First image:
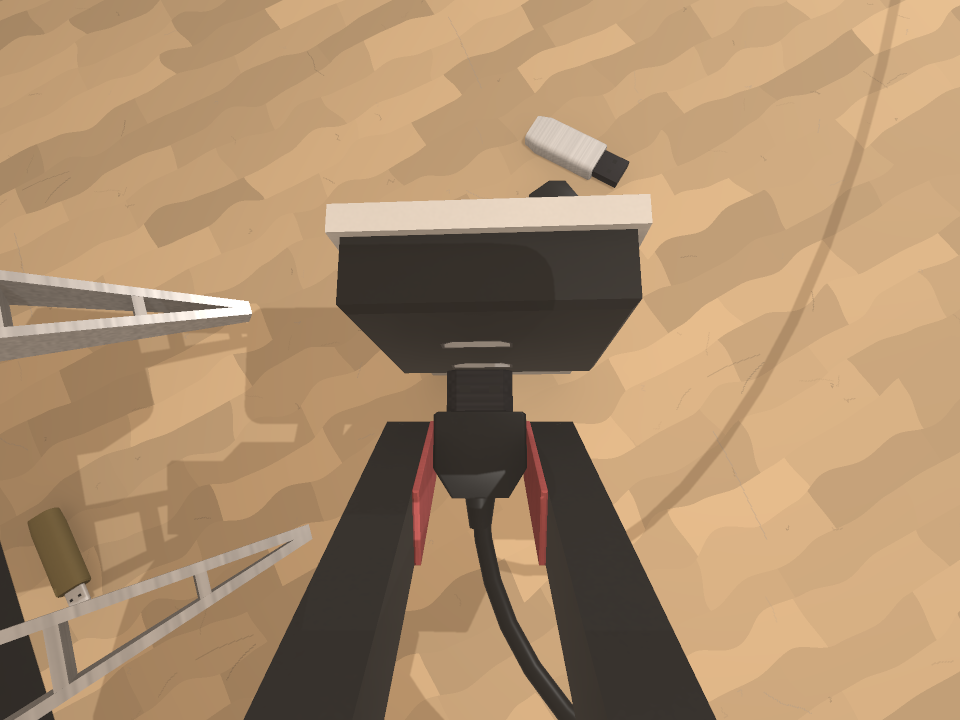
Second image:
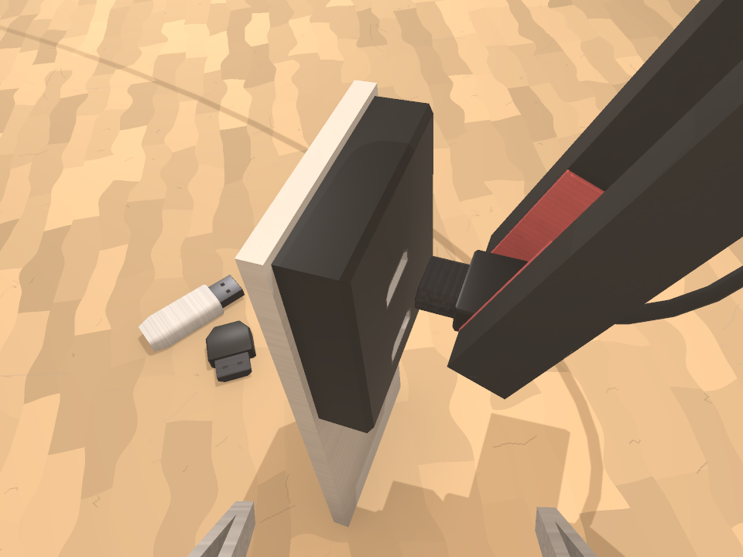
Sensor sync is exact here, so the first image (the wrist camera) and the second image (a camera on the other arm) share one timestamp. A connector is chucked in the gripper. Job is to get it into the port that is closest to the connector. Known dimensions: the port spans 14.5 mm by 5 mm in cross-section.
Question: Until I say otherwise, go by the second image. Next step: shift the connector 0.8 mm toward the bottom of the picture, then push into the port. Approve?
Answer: No. Twist the connector 3 deg anticlockwise, as seen from its rear end. Then make that move, and guide it straight in.

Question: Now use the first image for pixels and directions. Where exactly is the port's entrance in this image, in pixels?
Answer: [476, 344]

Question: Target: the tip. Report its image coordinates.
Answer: [479, 370]

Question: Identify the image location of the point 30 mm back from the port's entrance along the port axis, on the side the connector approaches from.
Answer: [476, 485]

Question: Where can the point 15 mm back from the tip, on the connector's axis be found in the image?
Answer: [479, 441]

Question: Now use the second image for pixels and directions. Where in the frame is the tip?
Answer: [423, 278]

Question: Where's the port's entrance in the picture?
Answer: [397, 276]

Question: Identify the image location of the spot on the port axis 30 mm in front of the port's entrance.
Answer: [533, 306]

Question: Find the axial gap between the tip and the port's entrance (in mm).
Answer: 6.0

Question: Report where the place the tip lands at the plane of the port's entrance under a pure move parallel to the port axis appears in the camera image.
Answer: [398, 272]

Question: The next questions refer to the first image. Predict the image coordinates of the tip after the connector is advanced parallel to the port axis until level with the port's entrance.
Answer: [479, 343]

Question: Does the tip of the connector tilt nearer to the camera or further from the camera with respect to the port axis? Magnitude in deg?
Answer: 2 deg nearer
